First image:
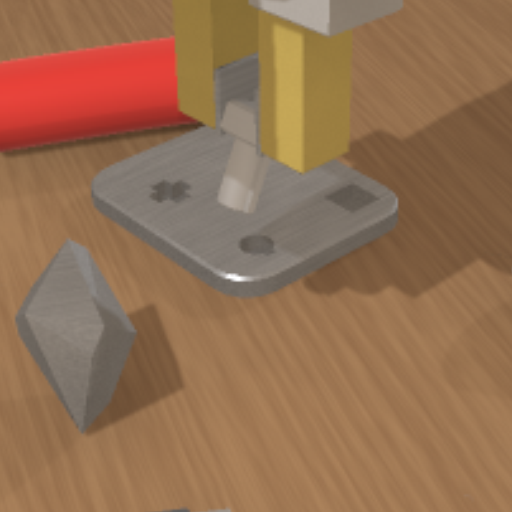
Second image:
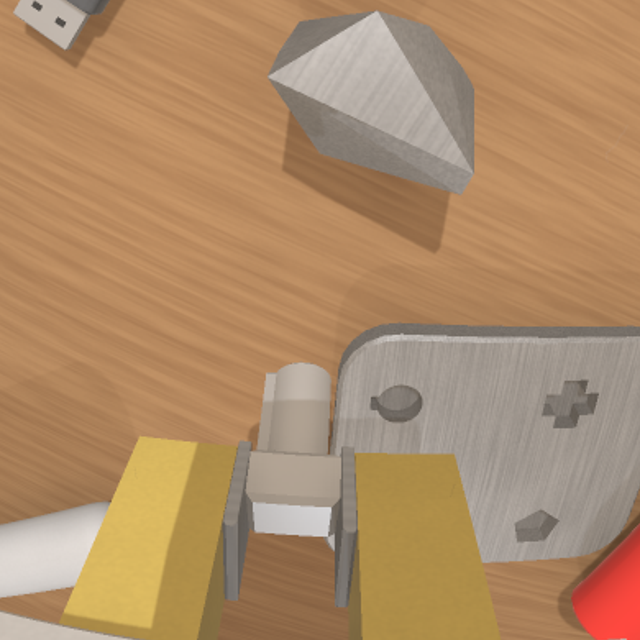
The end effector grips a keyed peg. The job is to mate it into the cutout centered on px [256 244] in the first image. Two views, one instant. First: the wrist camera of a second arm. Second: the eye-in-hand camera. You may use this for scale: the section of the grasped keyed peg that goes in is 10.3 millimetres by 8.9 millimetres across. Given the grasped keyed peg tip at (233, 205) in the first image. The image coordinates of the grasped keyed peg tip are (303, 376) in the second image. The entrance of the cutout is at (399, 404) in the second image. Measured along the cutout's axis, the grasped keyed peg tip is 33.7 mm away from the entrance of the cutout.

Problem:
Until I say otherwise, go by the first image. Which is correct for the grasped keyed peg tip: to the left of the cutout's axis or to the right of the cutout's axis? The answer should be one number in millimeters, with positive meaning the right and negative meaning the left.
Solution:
-5.8

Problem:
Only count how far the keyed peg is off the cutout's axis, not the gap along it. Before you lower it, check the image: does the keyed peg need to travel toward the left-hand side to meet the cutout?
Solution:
No

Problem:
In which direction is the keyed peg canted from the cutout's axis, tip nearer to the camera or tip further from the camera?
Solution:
Nearer

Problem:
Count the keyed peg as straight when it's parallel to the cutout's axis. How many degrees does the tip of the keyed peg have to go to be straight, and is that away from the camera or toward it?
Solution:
16°, away from the camera

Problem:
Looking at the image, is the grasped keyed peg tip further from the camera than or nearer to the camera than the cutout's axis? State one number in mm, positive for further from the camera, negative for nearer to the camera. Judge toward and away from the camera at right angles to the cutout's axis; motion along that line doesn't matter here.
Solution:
-32.9

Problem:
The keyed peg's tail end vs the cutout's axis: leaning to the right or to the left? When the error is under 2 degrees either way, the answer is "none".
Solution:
Right

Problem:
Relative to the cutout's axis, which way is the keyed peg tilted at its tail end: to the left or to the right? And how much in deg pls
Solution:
Right, 18 degrees
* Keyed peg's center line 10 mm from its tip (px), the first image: (245, 168)
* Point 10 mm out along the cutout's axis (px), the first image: (256, 214)
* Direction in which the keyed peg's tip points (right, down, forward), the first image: [-0.29, 0.85, 0.45]
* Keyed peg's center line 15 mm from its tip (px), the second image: (297, 456)
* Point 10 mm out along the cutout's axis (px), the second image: (403, 429)
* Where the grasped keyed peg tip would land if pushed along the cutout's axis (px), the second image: (309, 293)
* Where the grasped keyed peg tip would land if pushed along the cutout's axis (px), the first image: (237, 314)

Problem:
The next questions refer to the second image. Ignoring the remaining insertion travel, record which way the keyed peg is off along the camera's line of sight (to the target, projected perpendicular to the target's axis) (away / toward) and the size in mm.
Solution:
Toward, 28.6 mm

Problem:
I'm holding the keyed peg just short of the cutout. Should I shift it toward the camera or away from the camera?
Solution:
I should shift it away from the camera.

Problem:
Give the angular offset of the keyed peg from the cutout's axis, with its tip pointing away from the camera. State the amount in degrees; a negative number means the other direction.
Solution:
-23

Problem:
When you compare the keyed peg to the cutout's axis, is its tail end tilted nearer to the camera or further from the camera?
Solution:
Further

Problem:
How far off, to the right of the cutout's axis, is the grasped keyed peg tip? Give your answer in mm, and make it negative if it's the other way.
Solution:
-17.3

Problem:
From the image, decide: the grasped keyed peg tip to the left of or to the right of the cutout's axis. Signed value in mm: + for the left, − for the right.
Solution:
17.3
